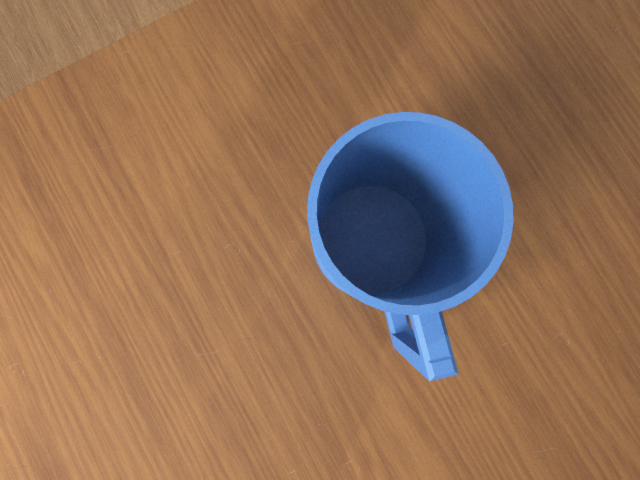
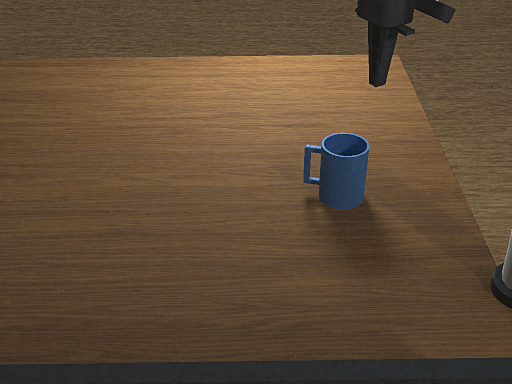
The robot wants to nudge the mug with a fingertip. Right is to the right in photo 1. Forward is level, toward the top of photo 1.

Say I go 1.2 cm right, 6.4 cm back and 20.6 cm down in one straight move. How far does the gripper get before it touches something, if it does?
About 18.4 cm
